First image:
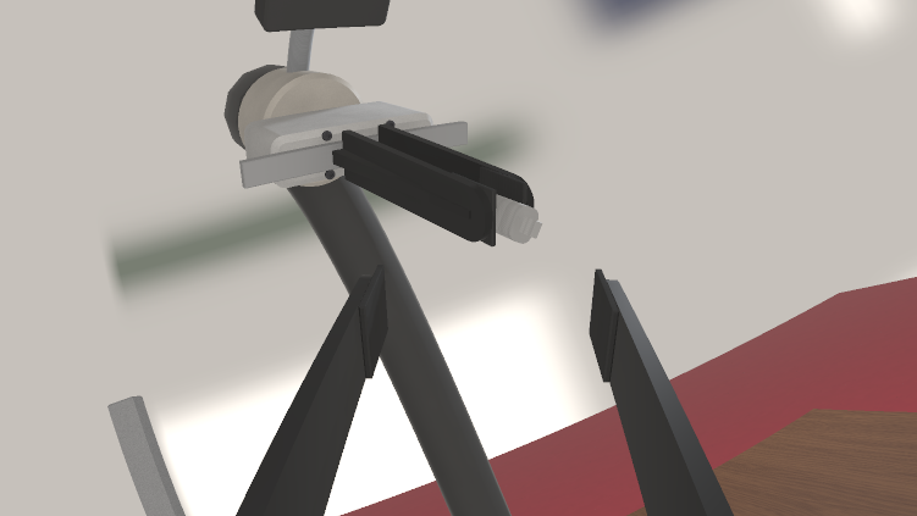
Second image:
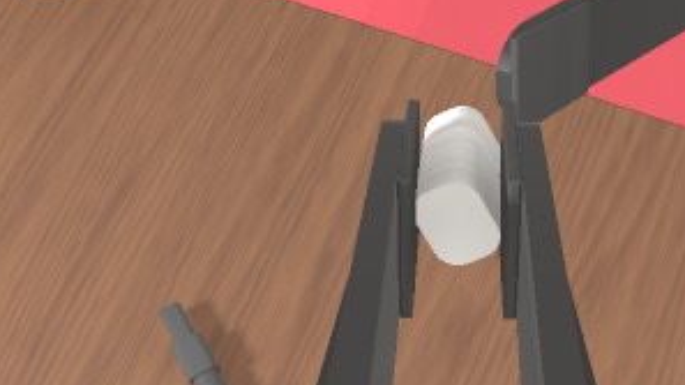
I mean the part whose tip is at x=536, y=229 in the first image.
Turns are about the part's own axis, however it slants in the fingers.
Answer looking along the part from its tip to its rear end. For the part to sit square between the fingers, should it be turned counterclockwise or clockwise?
counterclockwise
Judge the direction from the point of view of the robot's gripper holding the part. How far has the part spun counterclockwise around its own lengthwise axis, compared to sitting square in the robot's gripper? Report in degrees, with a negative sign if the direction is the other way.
+28
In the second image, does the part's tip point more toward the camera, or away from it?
away
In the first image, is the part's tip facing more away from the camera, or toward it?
toward
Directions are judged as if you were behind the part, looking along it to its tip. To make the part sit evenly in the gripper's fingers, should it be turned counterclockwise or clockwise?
clockwise
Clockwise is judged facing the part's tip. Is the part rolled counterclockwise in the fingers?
no
